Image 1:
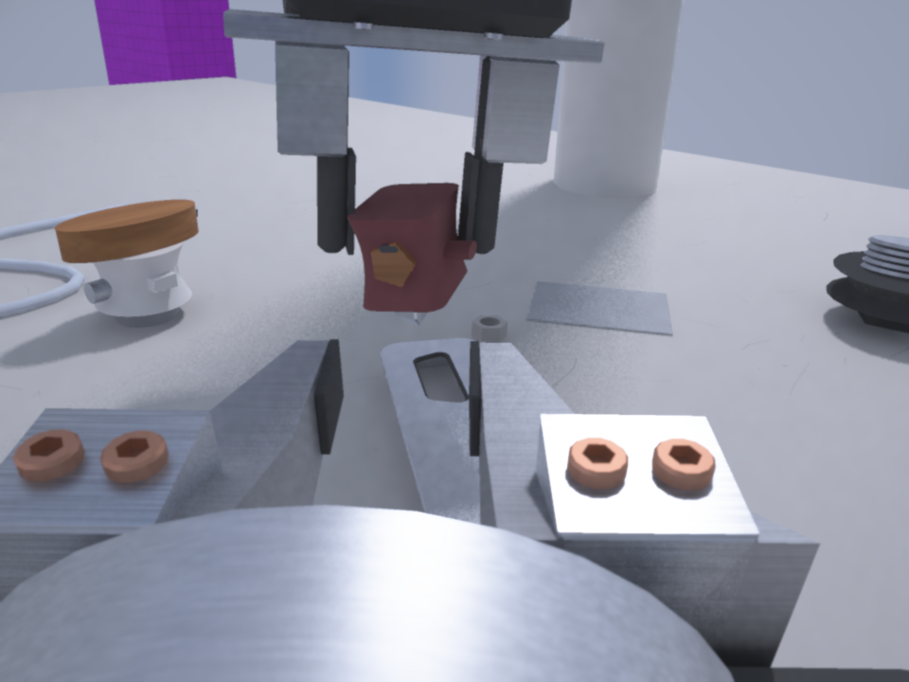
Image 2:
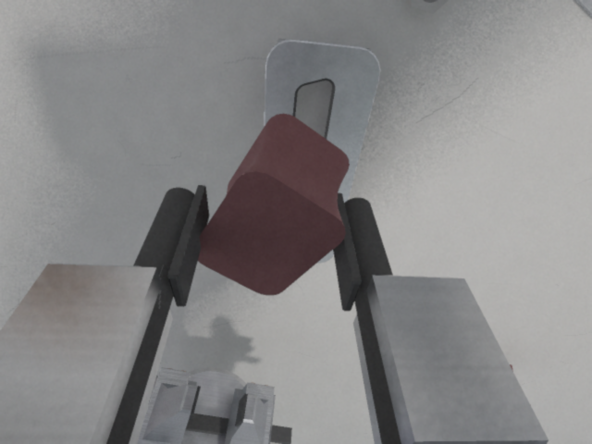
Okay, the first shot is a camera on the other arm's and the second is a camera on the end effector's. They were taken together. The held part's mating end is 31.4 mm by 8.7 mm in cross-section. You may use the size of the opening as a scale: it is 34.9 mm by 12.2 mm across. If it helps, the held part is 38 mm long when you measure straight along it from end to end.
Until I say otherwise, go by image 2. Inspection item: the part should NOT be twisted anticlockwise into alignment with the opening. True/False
False

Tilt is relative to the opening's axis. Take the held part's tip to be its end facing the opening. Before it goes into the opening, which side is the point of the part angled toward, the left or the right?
It's angled toward the right.

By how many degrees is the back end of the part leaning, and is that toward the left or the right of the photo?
7°, toward the left.

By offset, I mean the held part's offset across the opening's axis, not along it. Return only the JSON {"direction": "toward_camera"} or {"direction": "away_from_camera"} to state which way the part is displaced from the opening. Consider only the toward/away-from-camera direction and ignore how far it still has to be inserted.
{"direction": "away_from_camera"}

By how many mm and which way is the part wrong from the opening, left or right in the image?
6.8 mm left

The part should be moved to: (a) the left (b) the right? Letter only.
b
